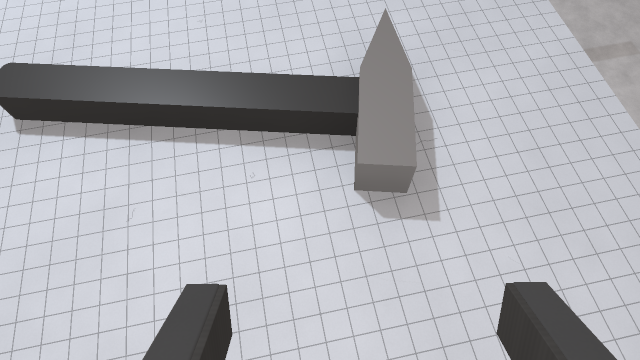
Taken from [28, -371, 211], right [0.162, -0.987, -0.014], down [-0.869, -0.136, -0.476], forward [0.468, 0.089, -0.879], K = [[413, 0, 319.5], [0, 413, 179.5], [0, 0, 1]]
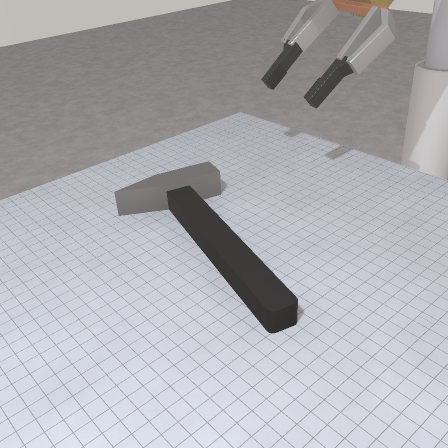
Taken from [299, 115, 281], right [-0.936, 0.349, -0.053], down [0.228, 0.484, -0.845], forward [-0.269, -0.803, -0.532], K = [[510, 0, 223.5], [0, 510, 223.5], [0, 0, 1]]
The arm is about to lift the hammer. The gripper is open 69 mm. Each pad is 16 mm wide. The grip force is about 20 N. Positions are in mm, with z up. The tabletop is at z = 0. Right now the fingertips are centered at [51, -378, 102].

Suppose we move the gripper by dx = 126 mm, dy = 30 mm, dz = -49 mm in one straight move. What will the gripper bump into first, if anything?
Nothing

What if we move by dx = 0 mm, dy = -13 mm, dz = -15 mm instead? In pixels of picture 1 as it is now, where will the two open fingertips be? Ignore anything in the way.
[286, 327] and [529, 326]
